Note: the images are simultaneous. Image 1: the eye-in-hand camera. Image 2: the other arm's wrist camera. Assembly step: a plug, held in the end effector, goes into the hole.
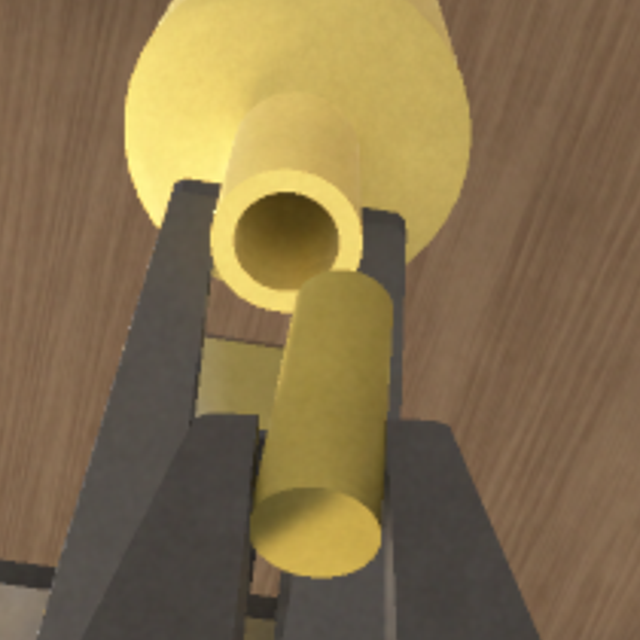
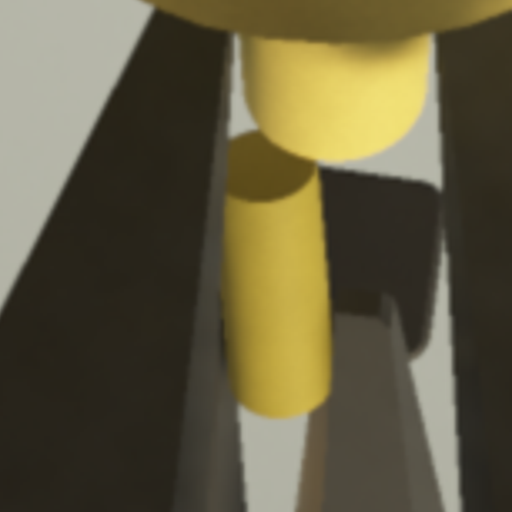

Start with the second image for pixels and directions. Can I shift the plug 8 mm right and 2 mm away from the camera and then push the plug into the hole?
Not yet. Tilt the plug's tail end 15° away from the camera, pivoting on its tip. Then make that move, and slide it straight in.
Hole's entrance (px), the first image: [286, 242]
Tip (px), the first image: [343, 309]
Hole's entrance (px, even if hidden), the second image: [334, 81]
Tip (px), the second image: [263, 164]
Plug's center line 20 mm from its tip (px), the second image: [274, 288]
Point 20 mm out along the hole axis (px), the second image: [334, 180]
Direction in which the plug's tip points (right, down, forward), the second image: [-0.03, -0.83, -0.55]
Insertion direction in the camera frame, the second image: [0.01, -0.66, -0.75]
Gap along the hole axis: 13 mm
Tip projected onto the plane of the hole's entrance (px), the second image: [259, 99]
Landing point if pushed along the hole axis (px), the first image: [343, 268]
